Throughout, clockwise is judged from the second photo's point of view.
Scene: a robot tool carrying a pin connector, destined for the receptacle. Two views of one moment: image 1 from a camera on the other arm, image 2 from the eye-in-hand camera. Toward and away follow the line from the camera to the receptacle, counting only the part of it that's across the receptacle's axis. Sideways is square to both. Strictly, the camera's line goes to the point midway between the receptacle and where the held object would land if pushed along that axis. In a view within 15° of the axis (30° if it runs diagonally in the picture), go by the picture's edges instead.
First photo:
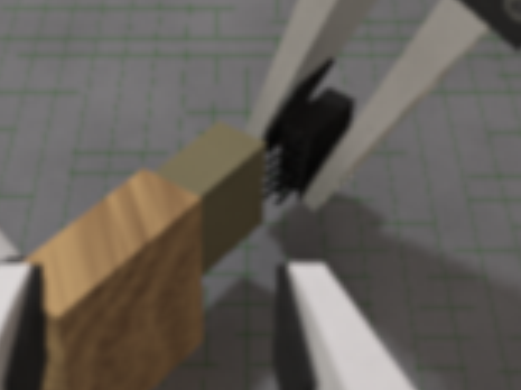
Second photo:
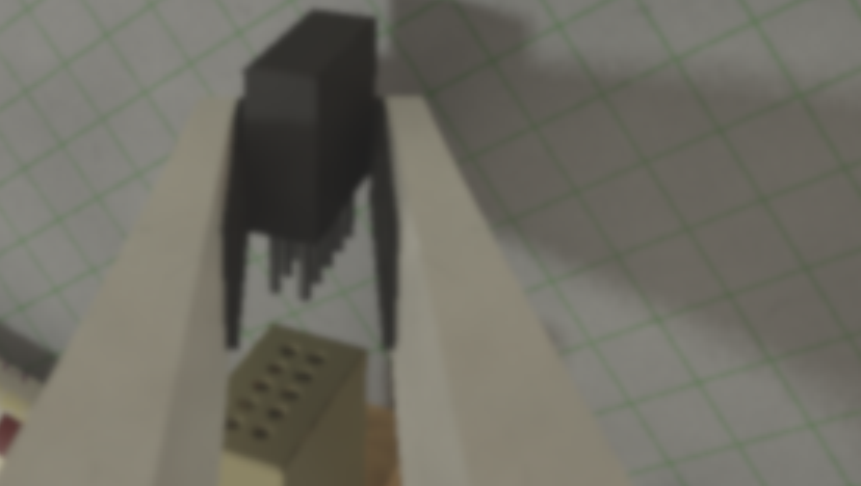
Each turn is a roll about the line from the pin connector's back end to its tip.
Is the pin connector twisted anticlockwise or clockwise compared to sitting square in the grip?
clockwise

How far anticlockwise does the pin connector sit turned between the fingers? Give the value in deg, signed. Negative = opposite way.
-22
